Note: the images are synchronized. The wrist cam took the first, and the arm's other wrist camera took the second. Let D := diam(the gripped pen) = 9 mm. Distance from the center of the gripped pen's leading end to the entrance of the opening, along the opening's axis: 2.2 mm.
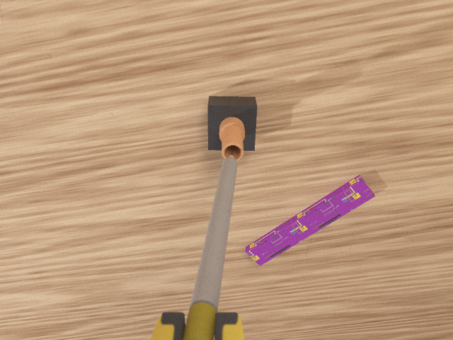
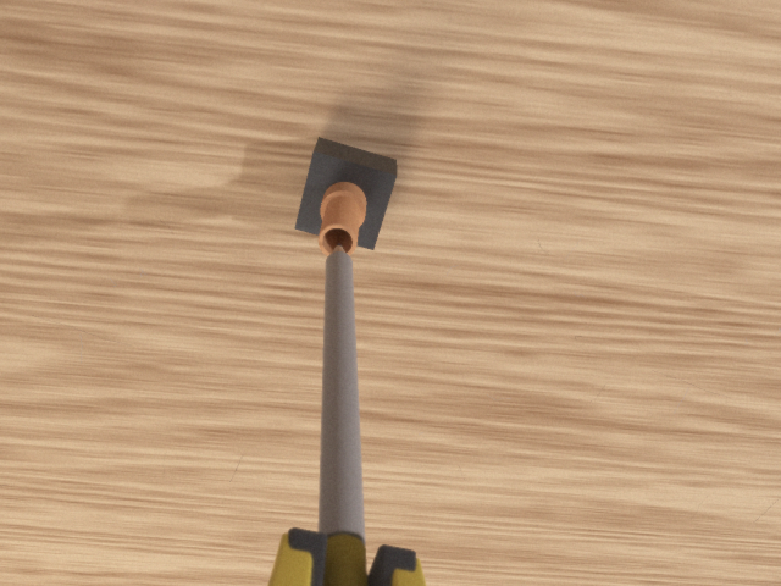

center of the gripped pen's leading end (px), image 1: (231, 154)
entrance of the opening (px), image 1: (232, 152)
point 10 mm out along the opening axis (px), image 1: (233, 160)
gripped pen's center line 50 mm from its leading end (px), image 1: (224, 196)
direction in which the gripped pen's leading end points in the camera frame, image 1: [0.09, -0.44, 0.89]
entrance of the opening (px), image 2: (337, 242)
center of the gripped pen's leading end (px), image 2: (338, 244)
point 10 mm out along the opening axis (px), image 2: (335, 254)
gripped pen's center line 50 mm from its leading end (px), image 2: (339, 326)
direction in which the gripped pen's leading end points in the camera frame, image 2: [-0.07, -0.53, 0.85]
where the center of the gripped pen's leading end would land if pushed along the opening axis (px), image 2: (339, 241)
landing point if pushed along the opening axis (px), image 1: (231, 153)
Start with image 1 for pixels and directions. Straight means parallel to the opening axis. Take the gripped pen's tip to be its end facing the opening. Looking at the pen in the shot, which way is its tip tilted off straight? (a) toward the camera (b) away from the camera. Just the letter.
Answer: b
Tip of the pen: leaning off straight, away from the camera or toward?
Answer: Away
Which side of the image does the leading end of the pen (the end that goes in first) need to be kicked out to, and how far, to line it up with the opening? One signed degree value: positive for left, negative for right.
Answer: 5°
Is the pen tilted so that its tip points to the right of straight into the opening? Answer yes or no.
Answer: yes
